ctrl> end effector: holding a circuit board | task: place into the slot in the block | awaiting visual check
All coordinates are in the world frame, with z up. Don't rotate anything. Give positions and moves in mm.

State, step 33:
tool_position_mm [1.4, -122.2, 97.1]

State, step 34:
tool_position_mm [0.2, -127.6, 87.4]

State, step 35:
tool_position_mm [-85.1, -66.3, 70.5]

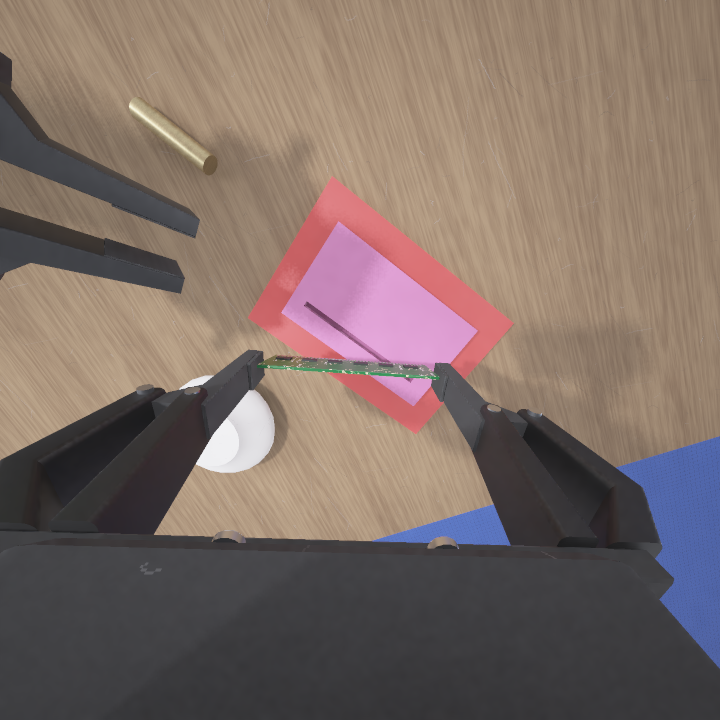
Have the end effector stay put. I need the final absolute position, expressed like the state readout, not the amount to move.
[-85.1, -66.3, 70.5]
